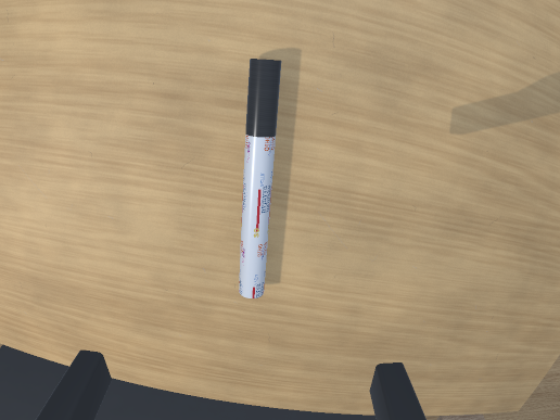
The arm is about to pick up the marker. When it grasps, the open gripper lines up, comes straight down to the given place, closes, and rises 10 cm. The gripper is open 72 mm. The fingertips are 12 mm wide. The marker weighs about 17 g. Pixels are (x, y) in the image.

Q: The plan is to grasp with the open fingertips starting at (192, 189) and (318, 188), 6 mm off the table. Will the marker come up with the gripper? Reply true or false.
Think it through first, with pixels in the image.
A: Way in: clear.
The fingers overlap it by 10 mm from their tips.
Width at the pads: 16 mm
Once gripped, the pads press on it head-on.
Weight: about 17 g
Center of mass: (257, 186), 2 mm horizontally from the middle of where it's gripped
The pads can hold that.
Answer: true
